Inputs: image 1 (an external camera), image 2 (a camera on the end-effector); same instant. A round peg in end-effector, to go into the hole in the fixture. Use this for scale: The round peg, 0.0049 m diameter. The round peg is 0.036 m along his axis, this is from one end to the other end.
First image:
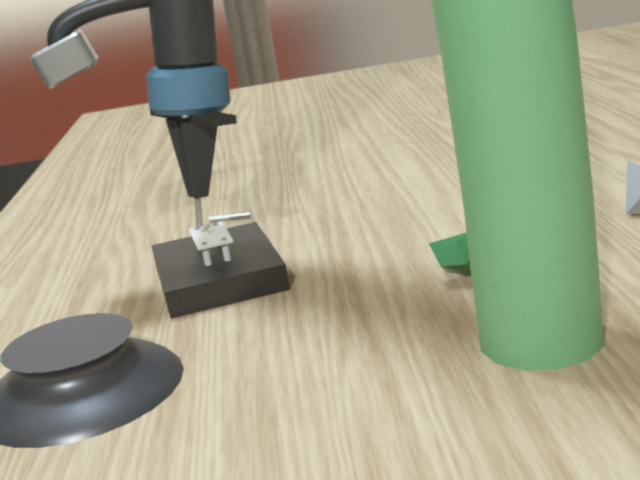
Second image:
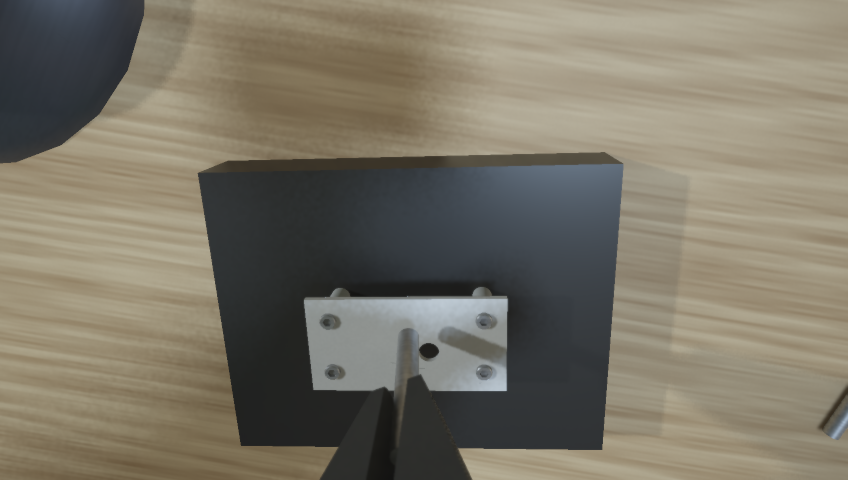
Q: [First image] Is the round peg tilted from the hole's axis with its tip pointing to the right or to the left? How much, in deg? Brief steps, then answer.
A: Tip at (199, 226)
10 mm back along its center line: (198, 212)
If it were straight, that would be at (196, 212)
The difference has a component of 1.9 px to the right
At about 1.43 px/mm, that's 1.9 / 1.43 = 1.3 mm
Its tail end leans asin(1.3 / 10) = 7° that way, so its tip points to the left
Answer: 7° left

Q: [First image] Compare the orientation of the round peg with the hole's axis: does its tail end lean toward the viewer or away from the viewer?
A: Away

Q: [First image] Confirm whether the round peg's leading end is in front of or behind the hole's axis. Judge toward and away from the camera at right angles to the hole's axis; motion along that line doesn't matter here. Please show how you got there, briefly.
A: The first image: tip at (199, 226), hole at (211, 231)
The second image: tip at (408, 337), hole at (428, 352)
Let g be the gap along the axis, d the offset away from the first image's camera, and s the offset to the right in the first image
s ≈ -7.5 mm
In the first image it looks 5.5 mm out along the axis: 0.95 g + 0.3 d = 5.5
In the second image it looks -5.1 mm across the axis (right is positive): 1.0 d + 0.06 s = -5.1
Solving: g = 7.3 mm, d = -4.6 mm
Answer: In front

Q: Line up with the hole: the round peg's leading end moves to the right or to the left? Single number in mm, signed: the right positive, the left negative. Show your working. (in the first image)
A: Tip at (199, 226), hole at (211, 231)
Gap along the axis ≈ 7.2 mm
Pushed straight in, it lands at (201, 235)
Its miss has a component of 10.6 px to the left
Scale that way ≈ 1.41 px/mm
Offset = 10.6 / 1.41 = 7.5 mm
Answer: 7.5

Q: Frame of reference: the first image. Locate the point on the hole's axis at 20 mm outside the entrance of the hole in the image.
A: (206, 205)

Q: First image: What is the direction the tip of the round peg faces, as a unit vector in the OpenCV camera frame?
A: [0.03, 0.97, 0.24]

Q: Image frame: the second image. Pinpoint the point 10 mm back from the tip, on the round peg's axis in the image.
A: (407, 364)

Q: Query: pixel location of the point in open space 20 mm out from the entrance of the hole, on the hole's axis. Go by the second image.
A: (423, 398)

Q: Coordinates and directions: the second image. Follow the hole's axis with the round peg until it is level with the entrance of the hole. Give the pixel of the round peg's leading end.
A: (411, 323)
